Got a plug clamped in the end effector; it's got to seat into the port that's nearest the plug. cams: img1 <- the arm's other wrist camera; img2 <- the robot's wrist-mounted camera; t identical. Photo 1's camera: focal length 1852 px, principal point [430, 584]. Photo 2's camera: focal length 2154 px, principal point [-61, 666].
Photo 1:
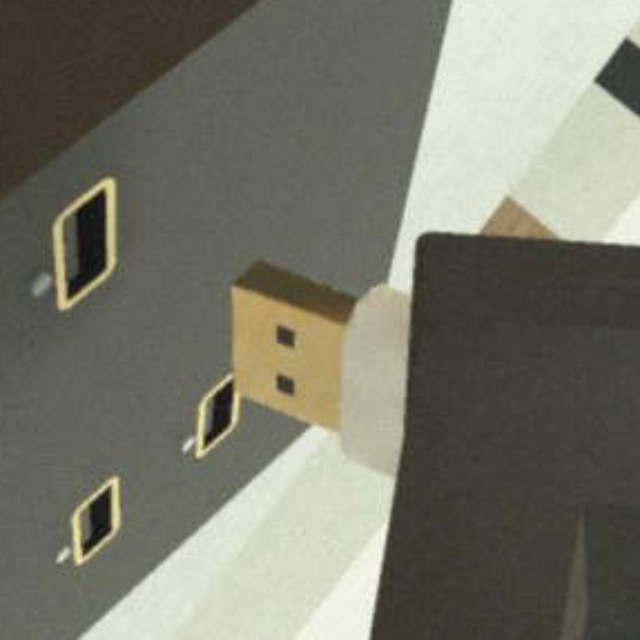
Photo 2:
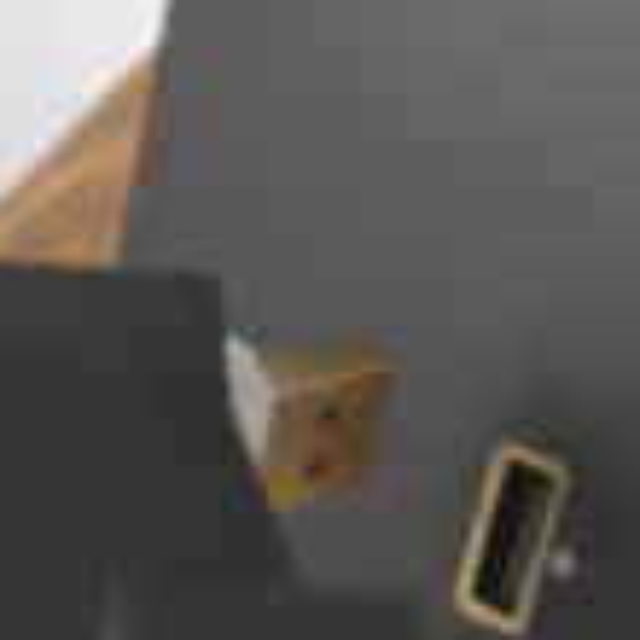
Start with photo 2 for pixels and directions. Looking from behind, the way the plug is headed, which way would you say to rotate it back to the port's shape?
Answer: Counterclockwise.
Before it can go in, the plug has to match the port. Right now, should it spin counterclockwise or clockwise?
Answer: counterclockwise
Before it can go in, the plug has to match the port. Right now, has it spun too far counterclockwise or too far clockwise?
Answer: clockwise
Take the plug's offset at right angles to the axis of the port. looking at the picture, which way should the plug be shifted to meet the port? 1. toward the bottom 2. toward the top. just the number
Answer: 1
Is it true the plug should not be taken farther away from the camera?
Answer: Yes
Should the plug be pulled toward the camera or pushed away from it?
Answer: pulled
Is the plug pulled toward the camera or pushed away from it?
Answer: pushed
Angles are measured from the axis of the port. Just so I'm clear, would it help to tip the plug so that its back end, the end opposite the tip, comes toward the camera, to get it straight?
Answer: Yes
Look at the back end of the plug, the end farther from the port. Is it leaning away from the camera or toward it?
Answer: Away
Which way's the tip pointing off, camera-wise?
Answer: Toward the camera.
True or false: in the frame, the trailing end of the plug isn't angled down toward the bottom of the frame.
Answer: False
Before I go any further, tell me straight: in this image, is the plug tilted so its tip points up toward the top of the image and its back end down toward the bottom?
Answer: Yes
